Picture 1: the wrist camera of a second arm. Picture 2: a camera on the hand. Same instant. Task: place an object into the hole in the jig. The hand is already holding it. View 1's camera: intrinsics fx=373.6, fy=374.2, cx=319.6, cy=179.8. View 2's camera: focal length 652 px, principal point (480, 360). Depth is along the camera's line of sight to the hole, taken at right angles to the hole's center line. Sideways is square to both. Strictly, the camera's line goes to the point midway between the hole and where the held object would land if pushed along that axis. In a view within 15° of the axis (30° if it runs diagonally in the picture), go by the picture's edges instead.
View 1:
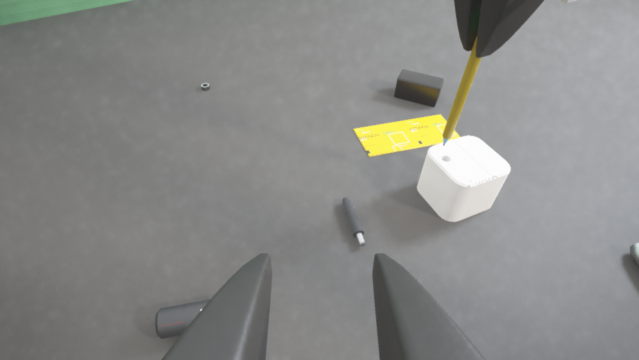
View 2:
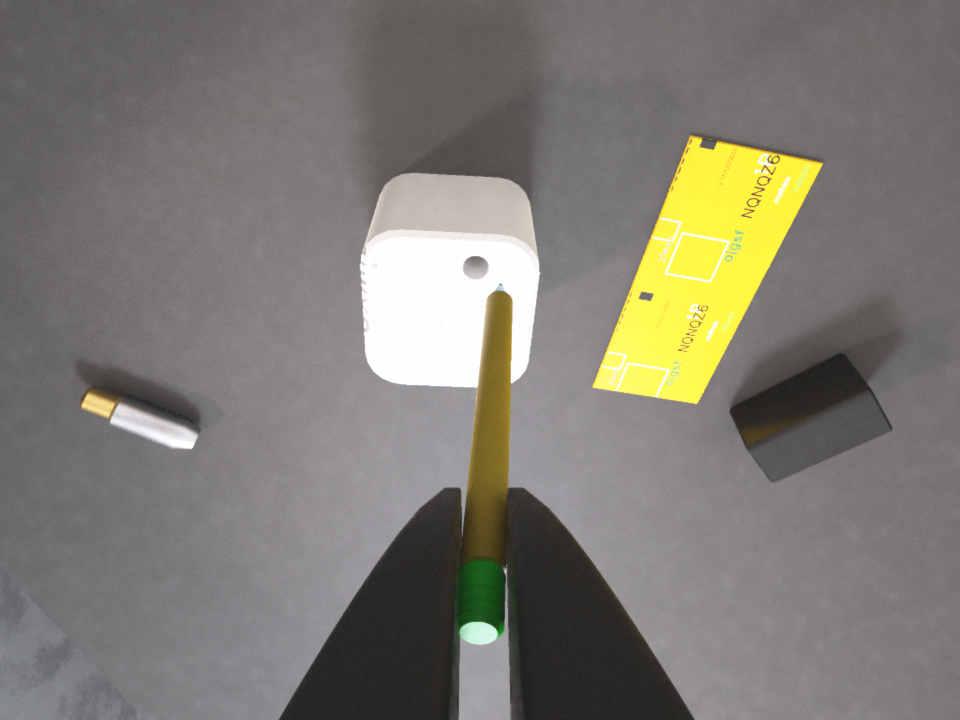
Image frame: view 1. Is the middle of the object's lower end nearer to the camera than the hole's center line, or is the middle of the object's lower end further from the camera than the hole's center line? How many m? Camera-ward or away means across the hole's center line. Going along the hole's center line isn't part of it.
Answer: 0.005 m further
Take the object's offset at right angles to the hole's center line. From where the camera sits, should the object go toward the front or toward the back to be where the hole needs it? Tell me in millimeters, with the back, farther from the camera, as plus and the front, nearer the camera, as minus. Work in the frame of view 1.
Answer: -5 mm
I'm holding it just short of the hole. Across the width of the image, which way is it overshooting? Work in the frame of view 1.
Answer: To the left.
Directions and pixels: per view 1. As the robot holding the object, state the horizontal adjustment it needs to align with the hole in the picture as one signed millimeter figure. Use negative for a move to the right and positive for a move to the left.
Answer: -5 mm
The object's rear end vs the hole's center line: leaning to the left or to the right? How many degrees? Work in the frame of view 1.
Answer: 1 degree right
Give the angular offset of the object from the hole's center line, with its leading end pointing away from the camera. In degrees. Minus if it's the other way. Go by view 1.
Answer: +4
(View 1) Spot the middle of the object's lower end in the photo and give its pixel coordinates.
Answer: (443, 145)
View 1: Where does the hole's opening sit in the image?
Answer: (445, 158)
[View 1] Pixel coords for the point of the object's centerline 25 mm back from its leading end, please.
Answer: (451, 122)
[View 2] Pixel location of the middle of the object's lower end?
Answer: (500, 284)
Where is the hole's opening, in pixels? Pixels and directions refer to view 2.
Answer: (475, 268)
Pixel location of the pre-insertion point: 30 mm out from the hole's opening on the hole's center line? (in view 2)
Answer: (475, 324)
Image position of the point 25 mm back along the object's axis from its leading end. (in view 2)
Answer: (497, 329)
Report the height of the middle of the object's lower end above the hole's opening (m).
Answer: 0.008
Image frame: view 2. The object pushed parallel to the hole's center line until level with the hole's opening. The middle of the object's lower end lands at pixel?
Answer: (499, 269)
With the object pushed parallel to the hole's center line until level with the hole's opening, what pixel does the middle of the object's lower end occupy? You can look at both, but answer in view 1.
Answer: (440, 153)
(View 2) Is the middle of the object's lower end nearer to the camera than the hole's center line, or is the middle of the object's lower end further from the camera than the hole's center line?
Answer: Further
